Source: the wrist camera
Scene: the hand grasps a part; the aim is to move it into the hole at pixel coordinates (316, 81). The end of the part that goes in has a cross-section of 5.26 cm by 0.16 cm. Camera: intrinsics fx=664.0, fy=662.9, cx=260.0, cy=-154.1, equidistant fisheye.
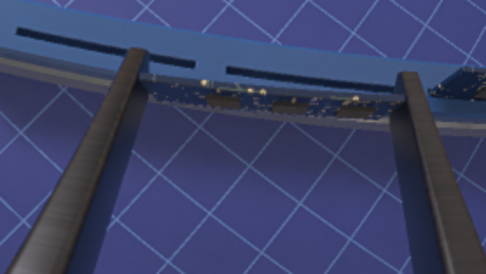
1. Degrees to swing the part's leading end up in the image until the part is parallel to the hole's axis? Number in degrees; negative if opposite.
-7
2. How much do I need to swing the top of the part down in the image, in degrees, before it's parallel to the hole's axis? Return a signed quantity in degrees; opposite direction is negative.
-7
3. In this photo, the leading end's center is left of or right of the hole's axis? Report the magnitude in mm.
left, 20.4 mm
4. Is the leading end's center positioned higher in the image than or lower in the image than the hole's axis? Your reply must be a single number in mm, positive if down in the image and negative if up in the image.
17.4
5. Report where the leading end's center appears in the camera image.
[267, 110]
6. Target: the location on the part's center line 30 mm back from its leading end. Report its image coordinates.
[272, 90]
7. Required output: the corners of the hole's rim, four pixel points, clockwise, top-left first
[227, 65], [400, 86], [400, 94], [226, 73]
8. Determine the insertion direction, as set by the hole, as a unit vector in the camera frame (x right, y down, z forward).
[-0.17, 0.59, 0.79]
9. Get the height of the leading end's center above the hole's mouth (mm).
32.0 mm
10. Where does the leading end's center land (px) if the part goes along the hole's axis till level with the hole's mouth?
[247, 136]
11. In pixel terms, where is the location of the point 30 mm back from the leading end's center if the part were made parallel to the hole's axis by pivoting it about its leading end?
[294, 74]
